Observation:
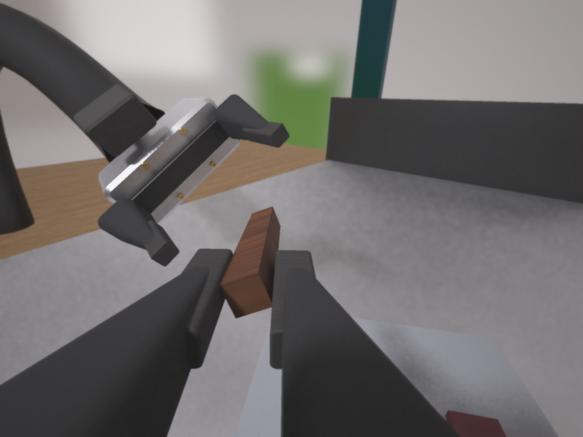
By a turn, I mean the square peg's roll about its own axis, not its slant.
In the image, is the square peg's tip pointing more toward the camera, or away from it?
away
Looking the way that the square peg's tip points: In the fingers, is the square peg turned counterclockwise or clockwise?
counterclockwise
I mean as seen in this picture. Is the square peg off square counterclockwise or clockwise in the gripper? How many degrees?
counterclockwise, 22°
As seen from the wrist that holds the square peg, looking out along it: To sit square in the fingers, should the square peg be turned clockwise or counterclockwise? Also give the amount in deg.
clockwise, 22°
